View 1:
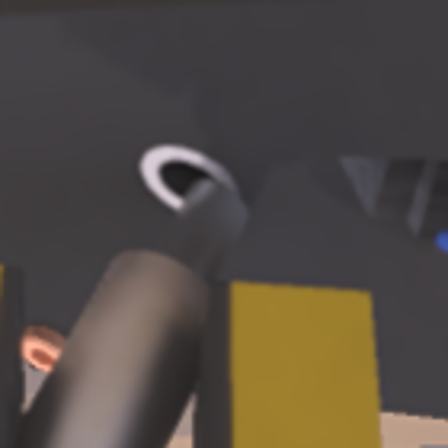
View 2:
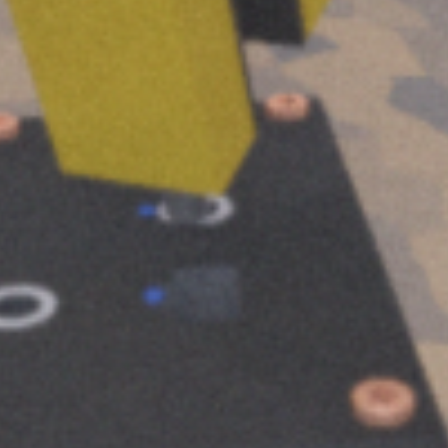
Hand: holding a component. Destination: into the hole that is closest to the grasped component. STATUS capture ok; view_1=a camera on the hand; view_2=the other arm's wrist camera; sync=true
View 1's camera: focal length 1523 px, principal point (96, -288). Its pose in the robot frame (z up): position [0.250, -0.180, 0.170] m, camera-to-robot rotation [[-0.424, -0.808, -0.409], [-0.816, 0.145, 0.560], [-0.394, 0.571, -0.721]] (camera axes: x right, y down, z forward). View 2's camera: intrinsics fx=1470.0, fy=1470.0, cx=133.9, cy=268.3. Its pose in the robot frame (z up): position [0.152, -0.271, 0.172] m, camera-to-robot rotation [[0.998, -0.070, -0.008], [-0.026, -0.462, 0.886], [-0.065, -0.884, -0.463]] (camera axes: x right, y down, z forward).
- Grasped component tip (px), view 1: (221, 196)
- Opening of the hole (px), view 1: (190, 182)
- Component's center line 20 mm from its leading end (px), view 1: (118, 389)
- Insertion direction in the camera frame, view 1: [0.39, -0.57, 0.72]
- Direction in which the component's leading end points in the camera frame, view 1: [0.46, -0.51, 0.72]
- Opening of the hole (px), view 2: (194, 208)
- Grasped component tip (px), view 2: (185, 216)
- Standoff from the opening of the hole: 0.3 mm
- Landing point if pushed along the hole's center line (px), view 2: (185, 219)
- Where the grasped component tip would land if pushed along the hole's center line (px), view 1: (223, 193)

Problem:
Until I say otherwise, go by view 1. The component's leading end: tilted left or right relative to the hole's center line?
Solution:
Right

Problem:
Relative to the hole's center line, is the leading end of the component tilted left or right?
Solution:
Right

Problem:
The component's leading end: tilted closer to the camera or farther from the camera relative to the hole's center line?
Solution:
Farther

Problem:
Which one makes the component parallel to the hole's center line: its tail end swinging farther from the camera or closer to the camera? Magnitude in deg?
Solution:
Farther, 1.8 degrees
